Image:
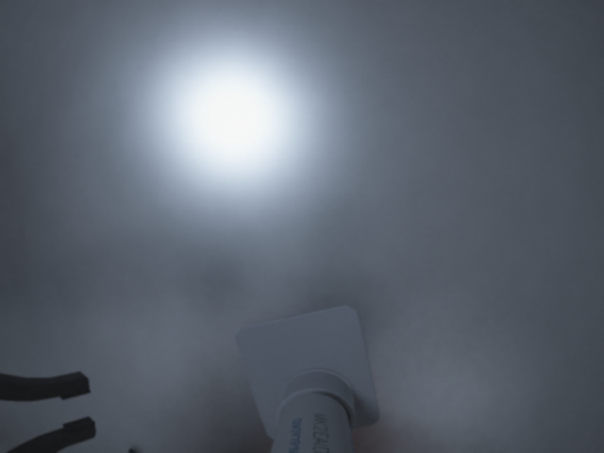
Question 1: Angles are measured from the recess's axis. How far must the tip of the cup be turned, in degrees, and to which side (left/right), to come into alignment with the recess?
3 degrees, right
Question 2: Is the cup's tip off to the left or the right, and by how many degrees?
The left, 3°
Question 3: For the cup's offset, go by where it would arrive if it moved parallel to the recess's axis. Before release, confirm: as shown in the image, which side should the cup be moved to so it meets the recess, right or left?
Right
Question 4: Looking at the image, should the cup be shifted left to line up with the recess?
No
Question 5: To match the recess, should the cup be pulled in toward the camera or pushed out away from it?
Pushed out
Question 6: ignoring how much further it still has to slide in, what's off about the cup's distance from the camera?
it's too close
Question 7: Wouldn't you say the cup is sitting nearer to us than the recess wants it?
Yes
